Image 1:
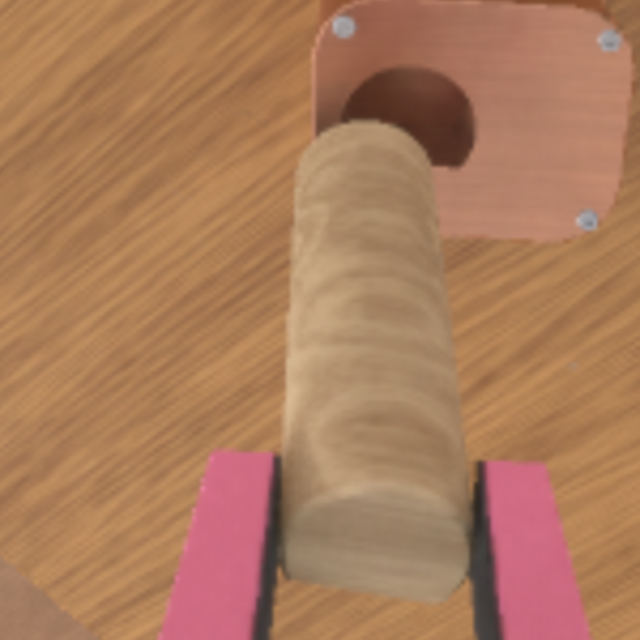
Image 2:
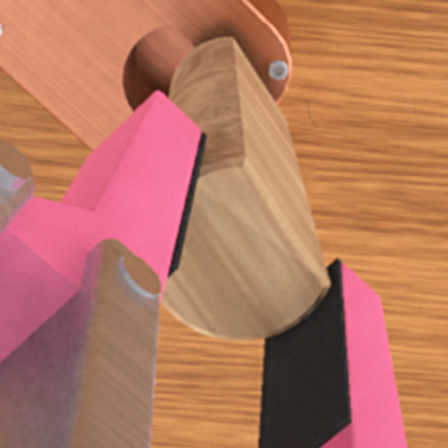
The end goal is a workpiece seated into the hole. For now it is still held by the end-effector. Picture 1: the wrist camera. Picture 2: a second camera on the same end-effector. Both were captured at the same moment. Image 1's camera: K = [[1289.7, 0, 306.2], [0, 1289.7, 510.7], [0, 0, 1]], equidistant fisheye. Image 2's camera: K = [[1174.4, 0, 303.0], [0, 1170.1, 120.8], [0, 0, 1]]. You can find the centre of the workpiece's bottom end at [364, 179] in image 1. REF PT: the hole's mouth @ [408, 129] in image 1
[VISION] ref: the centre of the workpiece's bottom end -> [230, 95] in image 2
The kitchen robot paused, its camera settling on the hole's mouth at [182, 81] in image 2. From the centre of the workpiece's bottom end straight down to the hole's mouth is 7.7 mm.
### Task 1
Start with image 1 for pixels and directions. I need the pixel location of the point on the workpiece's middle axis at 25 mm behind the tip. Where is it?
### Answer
[367, 254]
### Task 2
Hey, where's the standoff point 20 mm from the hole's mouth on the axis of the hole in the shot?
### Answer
[411, 172]
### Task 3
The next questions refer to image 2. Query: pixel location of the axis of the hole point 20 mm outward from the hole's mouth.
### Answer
[173, 111]
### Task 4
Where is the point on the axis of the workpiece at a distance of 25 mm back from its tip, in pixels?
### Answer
[232, 124]
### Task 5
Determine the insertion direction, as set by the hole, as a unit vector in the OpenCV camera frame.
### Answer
[-0.02, -0.32, 0.95]
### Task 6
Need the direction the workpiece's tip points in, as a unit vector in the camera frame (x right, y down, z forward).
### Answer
[-0.08, -0.23, 0.97]
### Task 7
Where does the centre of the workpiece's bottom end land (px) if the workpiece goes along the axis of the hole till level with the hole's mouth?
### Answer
[232, 84]
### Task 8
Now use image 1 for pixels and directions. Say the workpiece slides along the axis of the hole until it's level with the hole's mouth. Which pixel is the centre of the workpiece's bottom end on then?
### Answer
[364, 163]
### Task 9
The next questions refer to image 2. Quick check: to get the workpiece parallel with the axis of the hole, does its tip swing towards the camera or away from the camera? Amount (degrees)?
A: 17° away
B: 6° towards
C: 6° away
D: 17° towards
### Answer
B
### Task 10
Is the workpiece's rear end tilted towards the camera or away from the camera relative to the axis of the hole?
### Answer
towards
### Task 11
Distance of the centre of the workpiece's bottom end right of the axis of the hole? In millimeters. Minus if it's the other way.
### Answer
10.2
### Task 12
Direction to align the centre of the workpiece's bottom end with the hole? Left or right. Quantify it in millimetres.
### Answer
10.2 mm left
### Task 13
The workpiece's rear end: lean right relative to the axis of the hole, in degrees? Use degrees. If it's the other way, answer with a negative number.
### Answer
2
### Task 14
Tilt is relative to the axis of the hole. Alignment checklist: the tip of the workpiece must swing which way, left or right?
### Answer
right
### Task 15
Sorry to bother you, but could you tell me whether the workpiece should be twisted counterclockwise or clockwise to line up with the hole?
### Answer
Counterclockwise
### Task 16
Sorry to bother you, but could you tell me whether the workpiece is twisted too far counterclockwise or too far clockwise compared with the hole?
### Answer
Clockwise
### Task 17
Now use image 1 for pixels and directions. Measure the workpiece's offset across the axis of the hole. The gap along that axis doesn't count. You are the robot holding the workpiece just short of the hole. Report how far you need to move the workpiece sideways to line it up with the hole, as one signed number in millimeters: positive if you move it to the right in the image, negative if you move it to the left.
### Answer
+8.2 mm
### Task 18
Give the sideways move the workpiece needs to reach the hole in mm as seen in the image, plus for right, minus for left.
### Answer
+8.2 mm
